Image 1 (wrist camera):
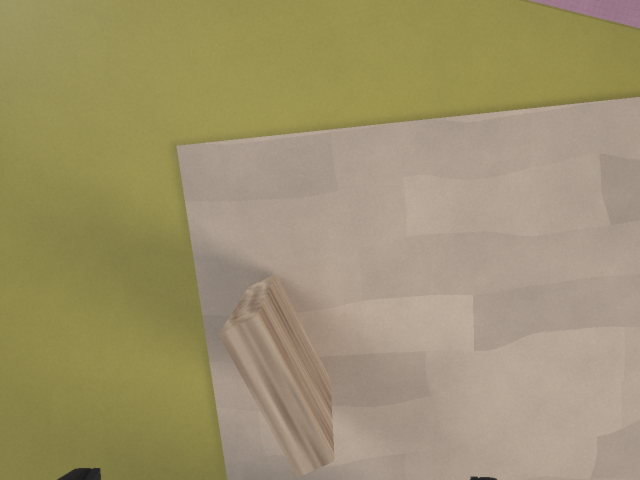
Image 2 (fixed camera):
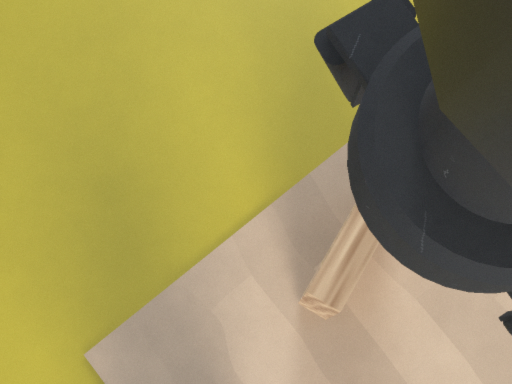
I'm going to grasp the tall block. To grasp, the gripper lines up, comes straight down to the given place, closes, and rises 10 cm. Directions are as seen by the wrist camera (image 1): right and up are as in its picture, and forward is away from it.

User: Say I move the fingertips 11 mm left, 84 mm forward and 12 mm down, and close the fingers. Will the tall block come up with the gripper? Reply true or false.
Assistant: true

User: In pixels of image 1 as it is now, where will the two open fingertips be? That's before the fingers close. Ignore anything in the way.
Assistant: (176, 395) and (378, 400)
